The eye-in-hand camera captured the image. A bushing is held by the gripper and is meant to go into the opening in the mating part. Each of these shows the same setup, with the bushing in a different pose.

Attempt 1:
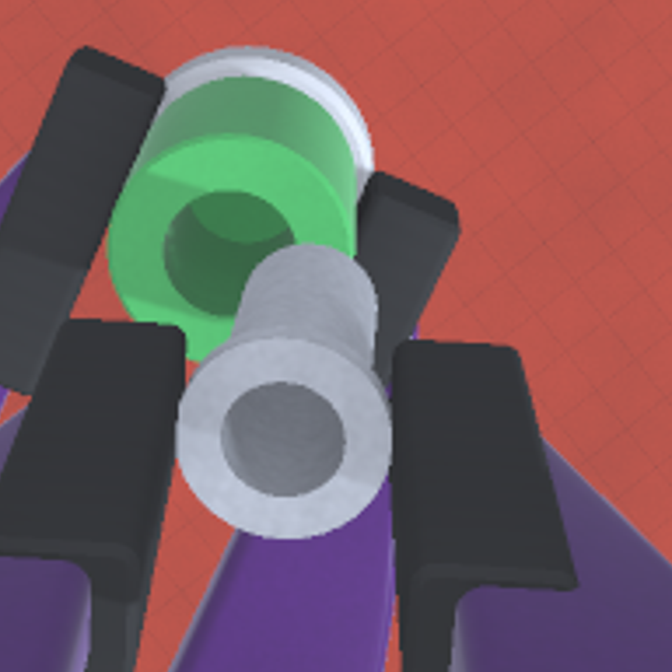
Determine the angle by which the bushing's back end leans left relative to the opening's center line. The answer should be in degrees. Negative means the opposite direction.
2
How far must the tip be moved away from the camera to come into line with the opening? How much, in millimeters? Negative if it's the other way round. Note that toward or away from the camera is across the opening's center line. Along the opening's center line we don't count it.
-2
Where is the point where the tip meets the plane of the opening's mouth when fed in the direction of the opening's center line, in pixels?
[311, 288]

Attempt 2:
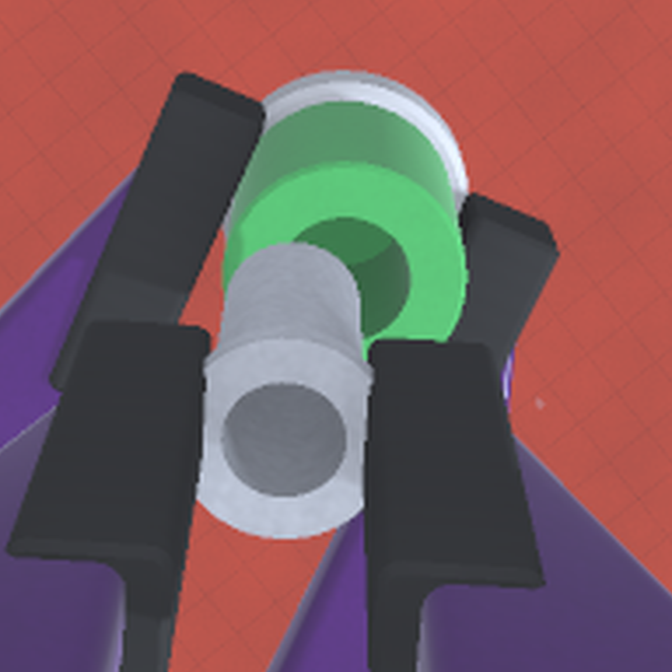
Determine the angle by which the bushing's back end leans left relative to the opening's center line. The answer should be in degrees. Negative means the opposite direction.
0
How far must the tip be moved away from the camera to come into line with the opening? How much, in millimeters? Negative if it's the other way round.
0
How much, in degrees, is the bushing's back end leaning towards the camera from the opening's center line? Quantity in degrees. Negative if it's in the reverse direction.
0
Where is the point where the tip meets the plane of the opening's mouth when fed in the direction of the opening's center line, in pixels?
[294, 280]

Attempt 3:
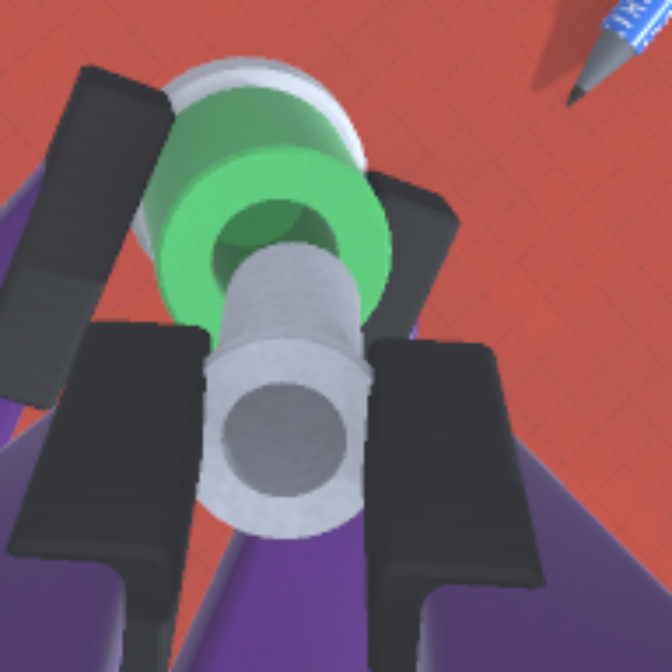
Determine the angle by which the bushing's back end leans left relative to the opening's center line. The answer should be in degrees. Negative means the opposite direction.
9
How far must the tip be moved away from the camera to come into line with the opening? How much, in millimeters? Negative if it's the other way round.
0
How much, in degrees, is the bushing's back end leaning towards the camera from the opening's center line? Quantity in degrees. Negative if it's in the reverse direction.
4
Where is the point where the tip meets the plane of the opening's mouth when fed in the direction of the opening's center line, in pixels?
[275, 260]
